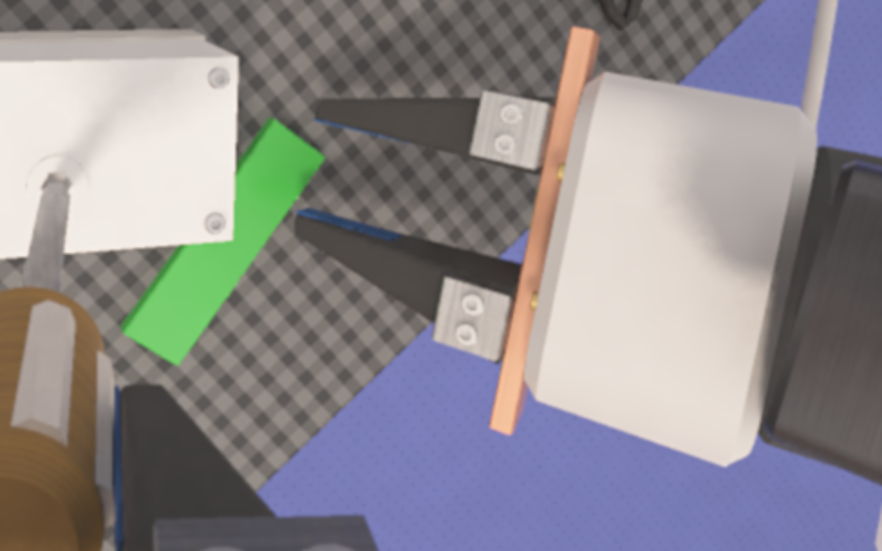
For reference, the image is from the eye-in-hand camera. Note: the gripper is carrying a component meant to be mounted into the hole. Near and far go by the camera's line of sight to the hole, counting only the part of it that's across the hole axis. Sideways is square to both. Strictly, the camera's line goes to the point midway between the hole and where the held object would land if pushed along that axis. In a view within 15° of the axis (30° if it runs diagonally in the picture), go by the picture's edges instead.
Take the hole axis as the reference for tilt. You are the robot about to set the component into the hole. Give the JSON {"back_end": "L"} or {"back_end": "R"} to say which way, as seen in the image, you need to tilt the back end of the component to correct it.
{"back_end": "R"}

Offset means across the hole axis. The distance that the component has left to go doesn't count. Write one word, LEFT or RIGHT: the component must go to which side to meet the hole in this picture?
RIGHT

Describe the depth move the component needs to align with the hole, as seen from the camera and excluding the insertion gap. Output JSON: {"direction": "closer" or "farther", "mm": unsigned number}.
{"direction": "farther", "mm": 1.0}
